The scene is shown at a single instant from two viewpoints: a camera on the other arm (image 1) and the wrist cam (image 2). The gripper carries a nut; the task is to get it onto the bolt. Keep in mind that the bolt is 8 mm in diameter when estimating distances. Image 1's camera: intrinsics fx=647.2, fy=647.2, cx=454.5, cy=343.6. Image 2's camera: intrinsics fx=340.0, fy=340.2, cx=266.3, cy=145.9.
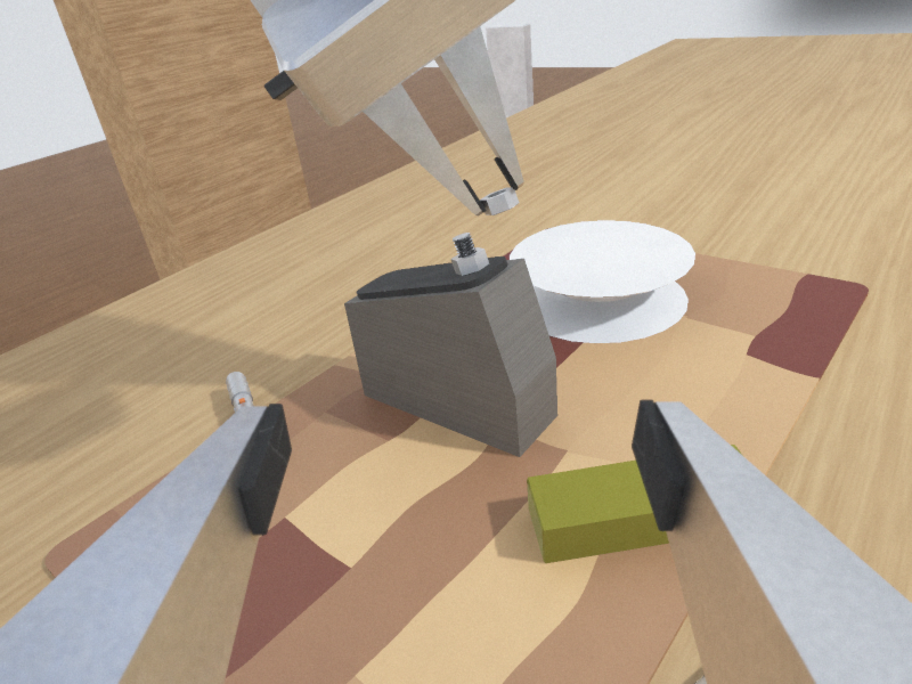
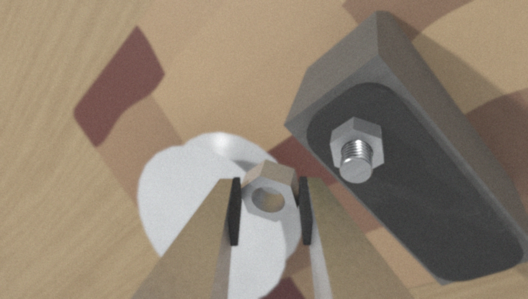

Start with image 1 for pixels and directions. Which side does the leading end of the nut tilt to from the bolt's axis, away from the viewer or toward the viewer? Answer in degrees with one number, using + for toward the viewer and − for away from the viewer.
0
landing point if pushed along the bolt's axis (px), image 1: (505, 217)
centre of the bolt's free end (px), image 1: (461, 235)
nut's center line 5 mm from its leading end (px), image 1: (498, 197)
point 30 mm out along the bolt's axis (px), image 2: (349, 276)
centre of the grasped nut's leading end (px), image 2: (273, 181)
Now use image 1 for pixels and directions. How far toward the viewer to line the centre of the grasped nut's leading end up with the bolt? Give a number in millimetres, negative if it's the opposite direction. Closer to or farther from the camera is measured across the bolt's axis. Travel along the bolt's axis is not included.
6
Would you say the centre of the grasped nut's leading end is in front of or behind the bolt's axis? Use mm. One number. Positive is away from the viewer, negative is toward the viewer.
6
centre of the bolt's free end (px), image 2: (355, 171)
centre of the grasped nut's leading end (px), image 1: (502, 209)
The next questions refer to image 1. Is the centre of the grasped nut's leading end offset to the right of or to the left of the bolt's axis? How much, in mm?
19 mm right
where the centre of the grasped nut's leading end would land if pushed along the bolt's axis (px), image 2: (276, 173)
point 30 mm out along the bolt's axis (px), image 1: (435, 163)
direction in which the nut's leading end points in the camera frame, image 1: [0.37, 0.87, 0.34]
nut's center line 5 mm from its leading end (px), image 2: (269, 195)
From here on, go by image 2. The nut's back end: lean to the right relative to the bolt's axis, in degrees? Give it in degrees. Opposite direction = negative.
2
